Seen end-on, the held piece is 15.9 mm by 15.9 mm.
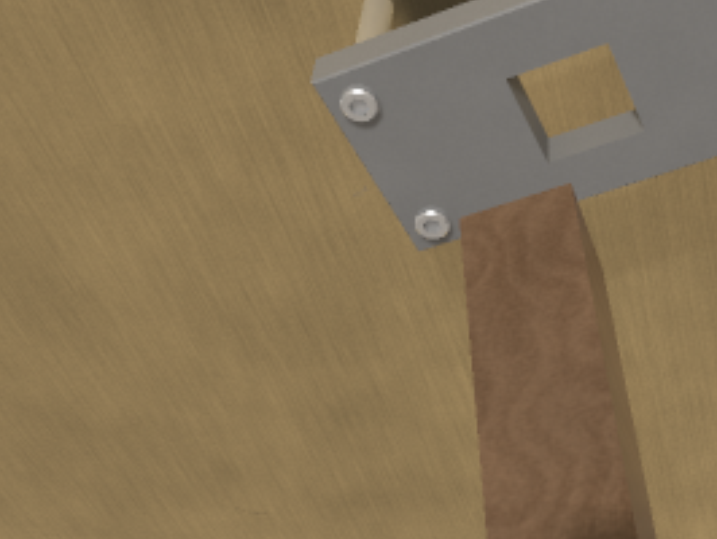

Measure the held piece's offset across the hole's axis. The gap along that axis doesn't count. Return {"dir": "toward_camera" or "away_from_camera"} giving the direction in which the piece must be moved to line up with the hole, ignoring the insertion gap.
{"dir": "toward_camera"}

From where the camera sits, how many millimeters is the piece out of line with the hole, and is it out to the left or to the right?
6 mm, to the left

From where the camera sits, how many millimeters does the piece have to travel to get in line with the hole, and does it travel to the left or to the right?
6 mm, to the right

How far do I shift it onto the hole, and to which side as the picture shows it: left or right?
6 mm to the right

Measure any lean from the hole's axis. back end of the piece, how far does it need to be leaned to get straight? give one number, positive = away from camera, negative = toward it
+1.6°

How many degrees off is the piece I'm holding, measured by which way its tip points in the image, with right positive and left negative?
-6.6°

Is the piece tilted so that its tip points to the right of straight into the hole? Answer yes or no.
no

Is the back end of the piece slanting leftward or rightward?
It slants rightward.

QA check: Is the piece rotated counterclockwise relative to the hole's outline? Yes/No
No

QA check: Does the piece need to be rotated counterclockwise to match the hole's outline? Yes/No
Yes

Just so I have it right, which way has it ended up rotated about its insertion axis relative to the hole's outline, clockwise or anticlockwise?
Clockwise
